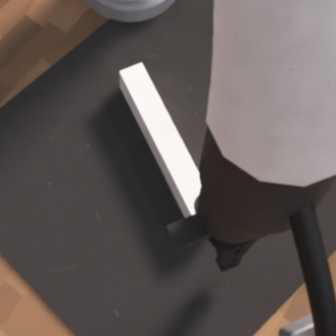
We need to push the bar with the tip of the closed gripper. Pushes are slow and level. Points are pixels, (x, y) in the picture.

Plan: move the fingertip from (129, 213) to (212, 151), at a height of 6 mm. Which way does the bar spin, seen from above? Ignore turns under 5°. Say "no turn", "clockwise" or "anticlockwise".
anticlockwise
